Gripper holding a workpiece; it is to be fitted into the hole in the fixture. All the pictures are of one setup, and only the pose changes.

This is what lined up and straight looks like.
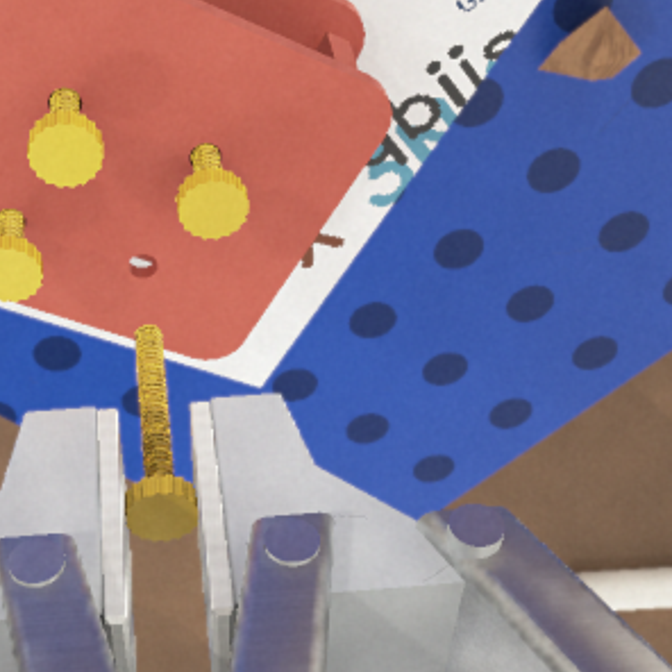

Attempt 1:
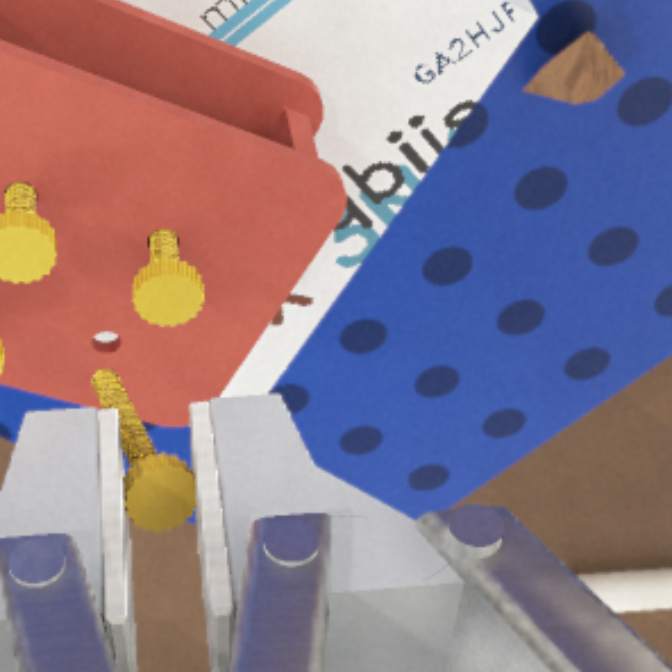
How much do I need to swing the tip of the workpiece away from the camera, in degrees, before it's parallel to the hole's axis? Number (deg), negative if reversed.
-19
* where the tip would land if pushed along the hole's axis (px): [102, 331]

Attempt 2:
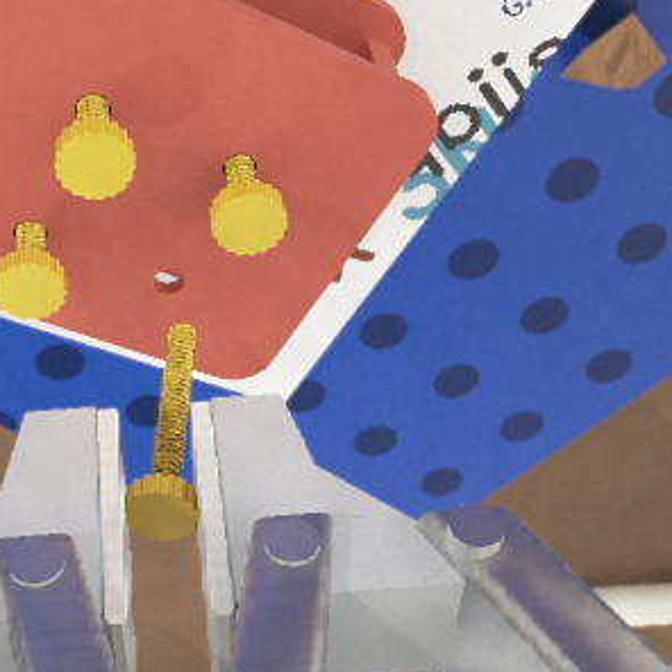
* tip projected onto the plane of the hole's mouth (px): [180, 306]

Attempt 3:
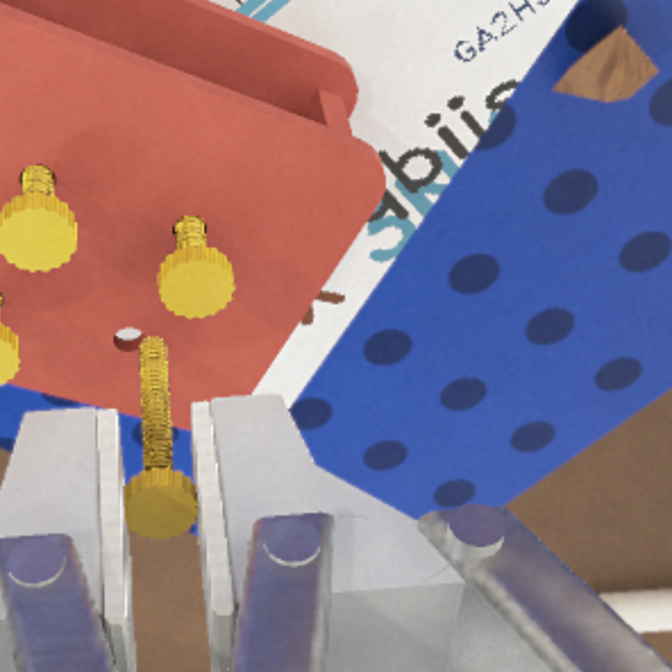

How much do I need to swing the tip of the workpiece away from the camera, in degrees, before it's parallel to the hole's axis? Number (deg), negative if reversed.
-6
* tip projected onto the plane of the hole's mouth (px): [152, 344]

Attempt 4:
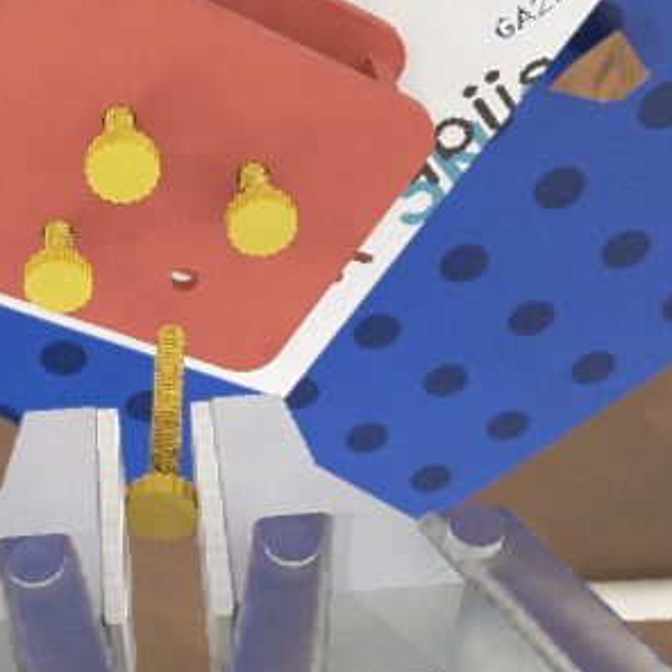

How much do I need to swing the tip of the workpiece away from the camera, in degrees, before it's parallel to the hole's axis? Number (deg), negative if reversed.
-1
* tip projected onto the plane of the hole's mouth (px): [164, 264]

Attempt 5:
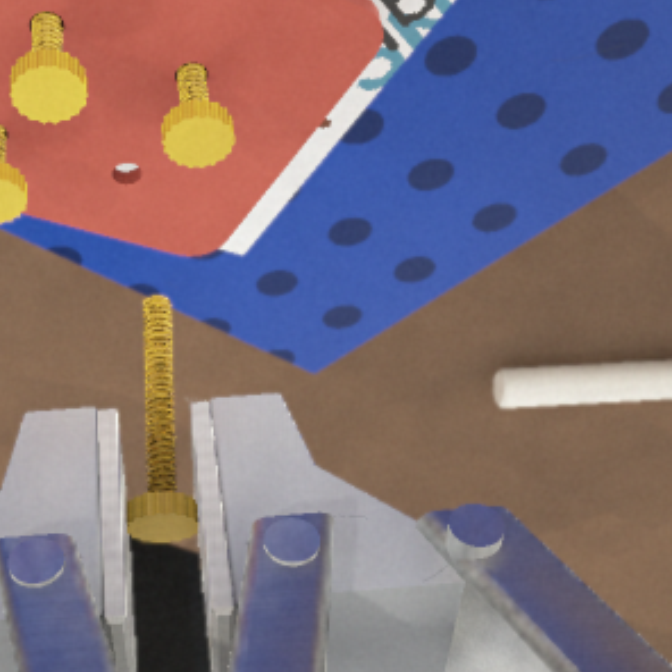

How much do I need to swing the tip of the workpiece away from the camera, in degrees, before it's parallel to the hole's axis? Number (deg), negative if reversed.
+3
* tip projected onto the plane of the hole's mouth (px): [145, 164]

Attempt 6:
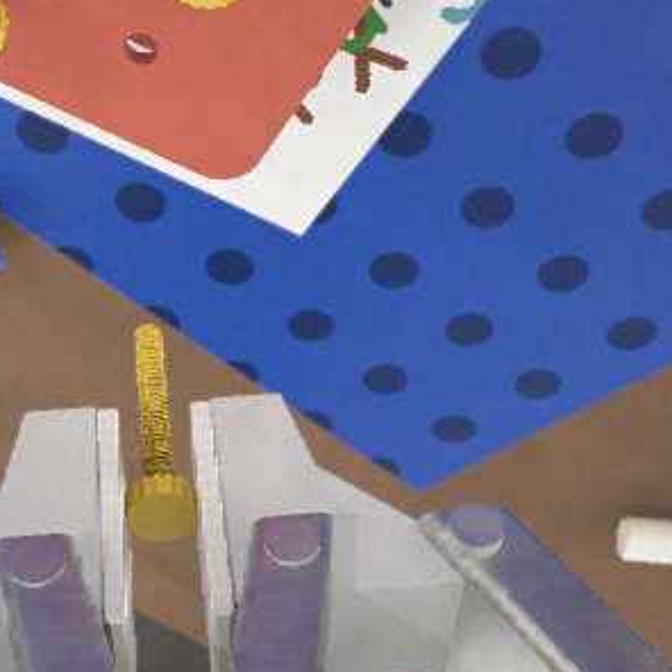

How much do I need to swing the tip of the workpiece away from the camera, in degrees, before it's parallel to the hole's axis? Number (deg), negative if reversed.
-6
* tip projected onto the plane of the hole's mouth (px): [161, 257]

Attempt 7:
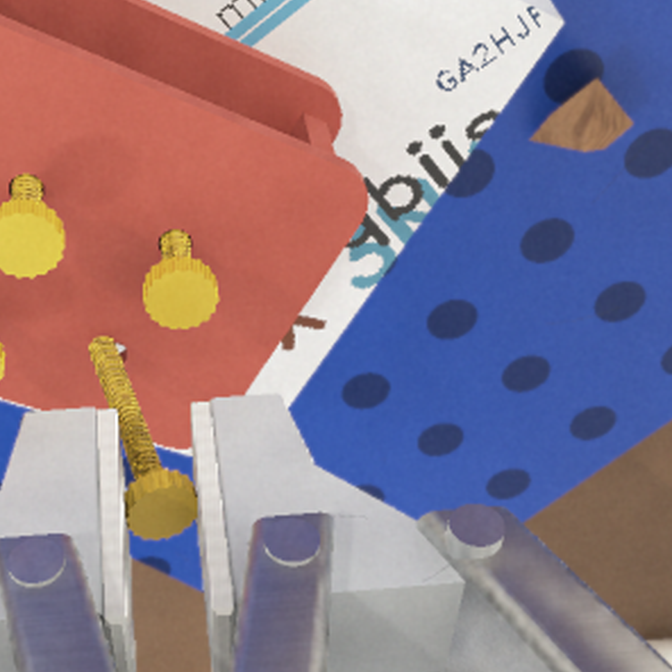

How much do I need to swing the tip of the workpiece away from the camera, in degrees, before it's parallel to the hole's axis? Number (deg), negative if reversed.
-1
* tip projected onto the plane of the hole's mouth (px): [101, 342]
